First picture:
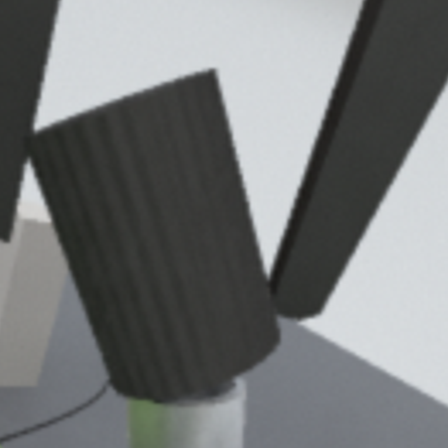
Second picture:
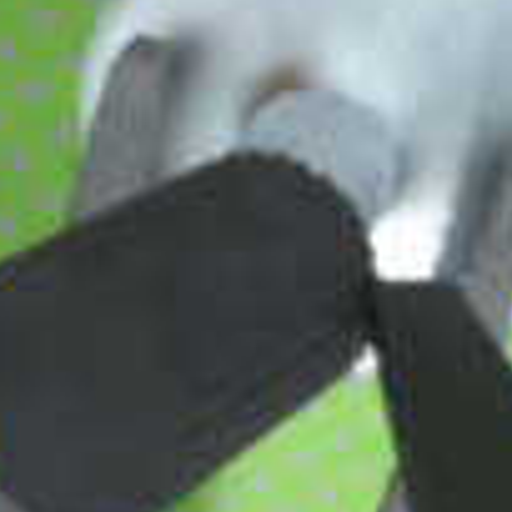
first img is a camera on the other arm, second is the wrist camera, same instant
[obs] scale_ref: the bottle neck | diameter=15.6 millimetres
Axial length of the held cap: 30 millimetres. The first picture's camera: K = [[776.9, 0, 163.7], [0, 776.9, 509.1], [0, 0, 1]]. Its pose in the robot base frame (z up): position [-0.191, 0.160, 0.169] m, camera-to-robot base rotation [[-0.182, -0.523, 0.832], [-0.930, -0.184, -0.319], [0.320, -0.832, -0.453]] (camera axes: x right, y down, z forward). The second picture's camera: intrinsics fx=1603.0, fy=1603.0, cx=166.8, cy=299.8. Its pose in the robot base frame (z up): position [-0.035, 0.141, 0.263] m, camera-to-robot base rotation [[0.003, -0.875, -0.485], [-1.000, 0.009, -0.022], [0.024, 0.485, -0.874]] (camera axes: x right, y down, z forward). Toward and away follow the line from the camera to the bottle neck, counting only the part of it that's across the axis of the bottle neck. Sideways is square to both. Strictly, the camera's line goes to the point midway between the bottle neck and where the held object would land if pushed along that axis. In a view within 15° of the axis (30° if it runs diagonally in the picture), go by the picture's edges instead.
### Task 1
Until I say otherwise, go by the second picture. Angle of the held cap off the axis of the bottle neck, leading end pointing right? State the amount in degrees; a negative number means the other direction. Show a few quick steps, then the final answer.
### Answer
Leading end at (271, 272)
30 mm back along its center line: (56, 402)
If it were straight, that would be at (175, 441)
The difference has a component of 123.1 px left
At about 14.05 px/mm, that's 123.1 / 14.05 = 8.8 mm
Its back end leans asin(8.8 / 30) = 17° that way, so its leading end points right
Final answer: 17
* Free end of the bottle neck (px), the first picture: (186, 382)
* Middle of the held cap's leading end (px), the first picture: (195, 359)
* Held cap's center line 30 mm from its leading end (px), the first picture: (117, 104)
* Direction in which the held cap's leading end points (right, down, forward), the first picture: [0.30, 0.82, 0.49]
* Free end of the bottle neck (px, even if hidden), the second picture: (273, 239)
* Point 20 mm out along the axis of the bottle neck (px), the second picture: (215, 337)
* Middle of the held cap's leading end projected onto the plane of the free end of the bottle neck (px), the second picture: (280, 255)
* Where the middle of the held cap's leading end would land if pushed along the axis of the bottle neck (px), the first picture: (194, 386)
